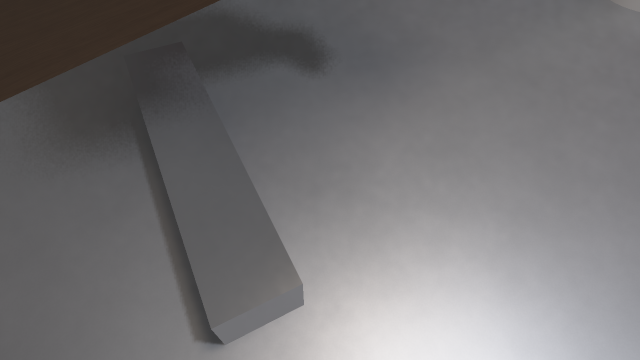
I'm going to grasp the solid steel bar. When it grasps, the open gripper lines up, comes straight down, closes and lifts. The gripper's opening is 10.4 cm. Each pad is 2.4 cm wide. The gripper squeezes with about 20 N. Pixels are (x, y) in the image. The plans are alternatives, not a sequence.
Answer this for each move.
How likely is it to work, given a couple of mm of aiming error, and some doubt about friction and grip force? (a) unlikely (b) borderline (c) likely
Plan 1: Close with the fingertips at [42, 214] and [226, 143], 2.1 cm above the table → a
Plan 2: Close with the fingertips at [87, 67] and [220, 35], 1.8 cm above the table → a
